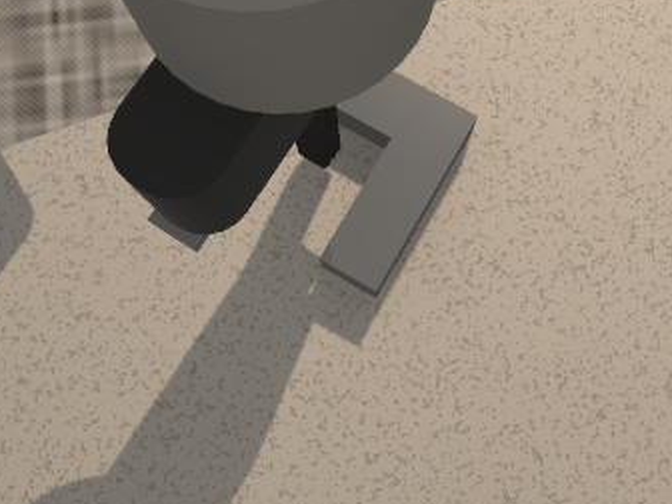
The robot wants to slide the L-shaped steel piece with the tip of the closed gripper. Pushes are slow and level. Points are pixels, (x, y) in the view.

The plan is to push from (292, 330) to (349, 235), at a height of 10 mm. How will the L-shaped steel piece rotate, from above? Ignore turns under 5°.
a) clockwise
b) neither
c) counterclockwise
b
